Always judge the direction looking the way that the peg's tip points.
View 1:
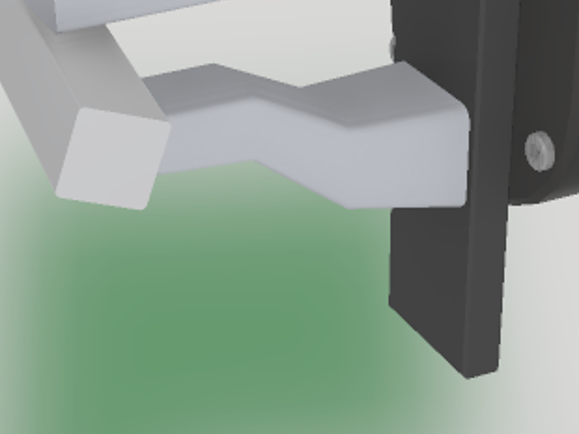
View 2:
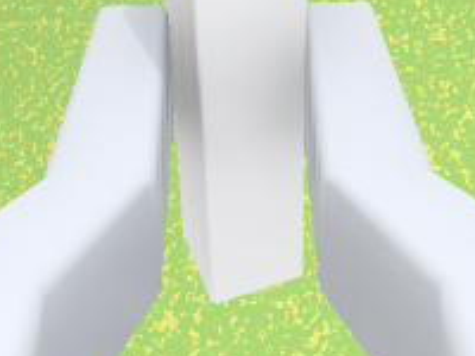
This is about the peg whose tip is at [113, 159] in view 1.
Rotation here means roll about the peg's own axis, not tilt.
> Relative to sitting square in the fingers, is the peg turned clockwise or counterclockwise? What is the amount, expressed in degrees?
20 deg counterclockwise
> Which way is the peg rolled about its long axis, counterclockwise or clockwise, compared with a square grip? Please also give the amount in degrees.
20 deg counterclockwise
